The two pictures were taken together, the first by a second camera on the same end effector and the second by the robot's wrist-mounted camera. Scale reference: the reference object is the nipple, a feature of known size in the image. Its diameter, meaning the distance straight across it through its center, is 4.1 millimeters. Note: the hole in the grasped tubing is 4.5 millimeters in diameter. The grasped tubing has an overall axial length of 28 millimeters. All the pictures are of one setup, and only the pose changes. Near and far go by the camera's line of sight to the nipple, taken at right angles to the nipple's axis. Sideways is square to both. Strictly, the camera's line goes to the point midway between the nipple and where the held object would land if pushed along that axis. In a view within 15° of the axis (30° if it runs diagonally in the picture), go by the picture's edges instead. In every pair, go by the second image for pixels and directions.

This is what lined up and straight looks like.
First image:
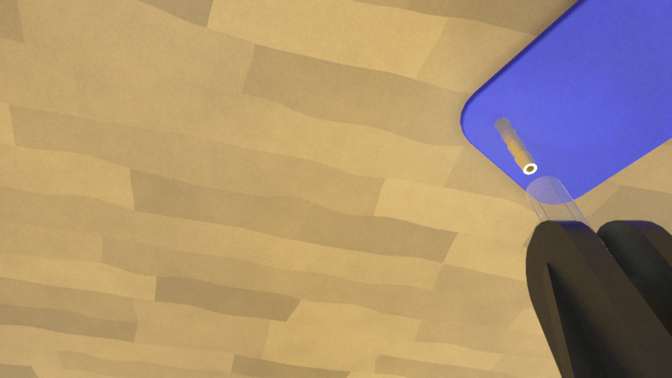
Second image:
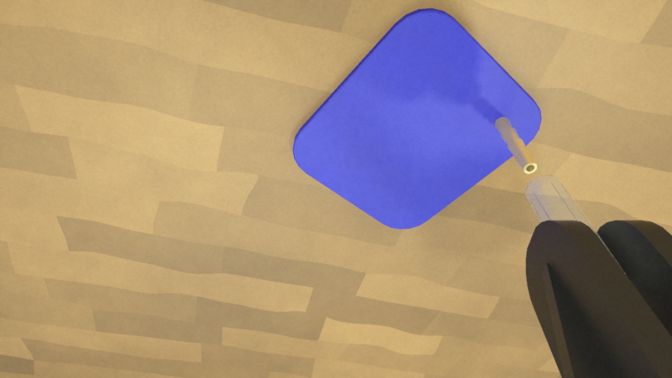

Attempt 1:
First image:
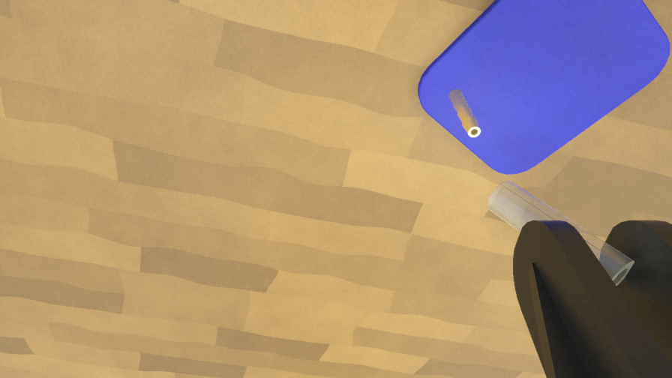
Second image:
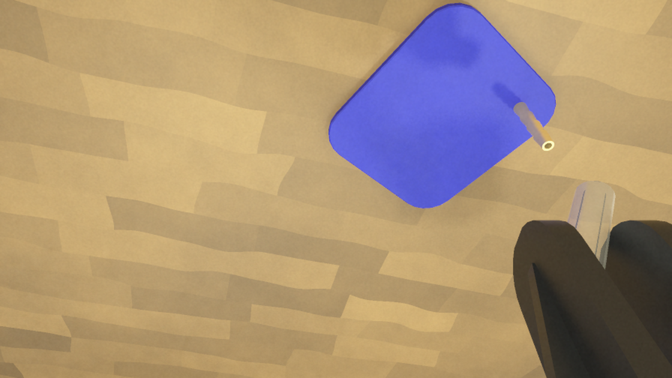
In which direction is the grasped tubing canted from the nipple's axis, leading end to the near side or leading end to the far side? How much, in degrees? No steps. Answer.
23.3° to the far side
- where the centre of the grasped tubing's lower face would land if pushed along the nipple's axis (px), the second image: [551, 139]

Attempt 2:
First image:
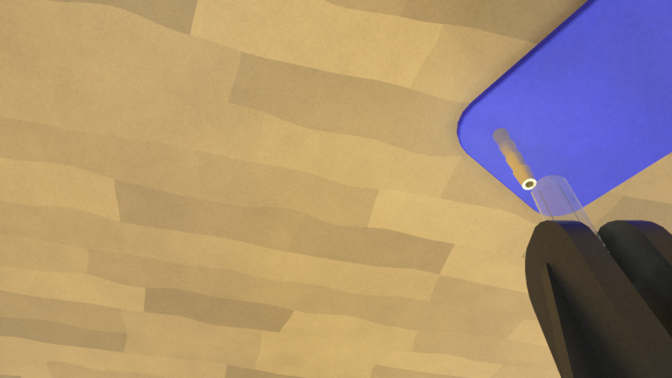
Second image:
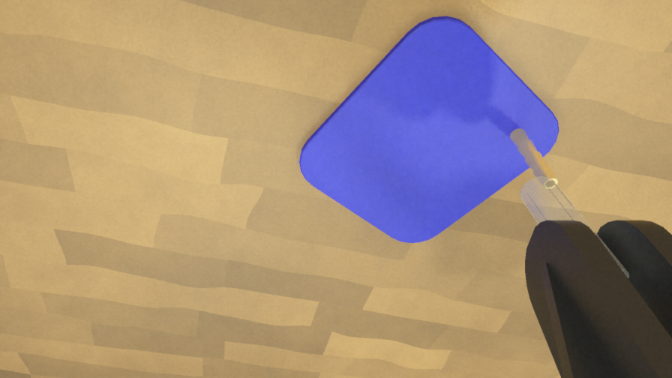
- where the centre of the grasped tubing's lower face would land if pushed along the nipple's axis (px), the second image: [533, 184]
